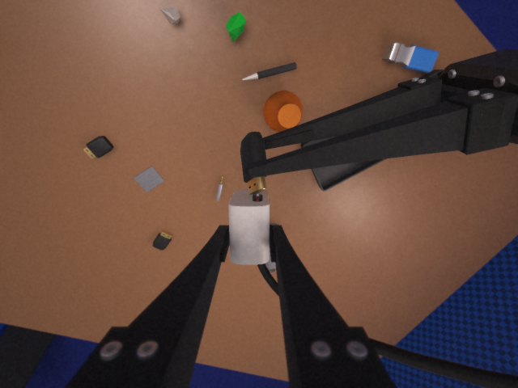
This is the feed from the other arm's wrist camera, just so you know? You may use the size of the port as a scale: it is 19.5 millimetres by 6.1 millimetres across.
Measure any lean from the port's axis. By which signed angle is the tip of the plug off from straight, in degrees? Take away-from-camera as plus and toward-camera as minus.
-20°
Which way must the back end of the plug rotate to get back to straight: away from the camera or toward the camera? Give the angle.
Toward the camera, 20°
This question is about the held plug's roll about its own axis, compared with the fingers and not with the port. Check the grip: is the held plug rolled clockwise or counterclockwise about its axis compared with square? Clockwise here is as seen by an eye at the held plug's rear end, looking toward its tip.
counterclockwise
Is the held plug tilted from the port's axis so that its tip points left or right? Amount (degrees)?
7° right
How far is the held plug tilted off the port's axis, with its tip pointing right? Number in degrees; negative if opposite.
7
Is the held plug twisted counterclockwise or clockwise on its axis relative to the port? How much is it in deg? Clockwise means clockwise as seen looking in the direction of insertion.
23° counterclockwise
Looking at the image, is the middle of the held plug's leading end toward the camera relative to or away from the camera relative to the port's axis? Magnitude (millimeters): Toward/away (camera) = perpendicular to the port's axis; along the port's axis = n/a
Can't tell exactly from this view: somewhere between 4.0 mm toward and 8.0 mm away. A closer look or another angle would help.
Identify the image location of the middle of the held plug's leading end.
[257, 191]
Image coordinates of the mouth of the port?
[257, 197]
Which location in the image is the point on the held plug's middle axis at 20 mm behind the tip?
[253, 159]
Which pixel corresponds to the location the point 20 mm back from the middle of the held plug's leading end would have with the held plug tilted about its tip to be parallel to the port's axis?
[257, 158]
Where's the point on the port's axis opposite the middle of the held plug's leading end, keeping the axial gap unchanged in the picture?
[257, 191]
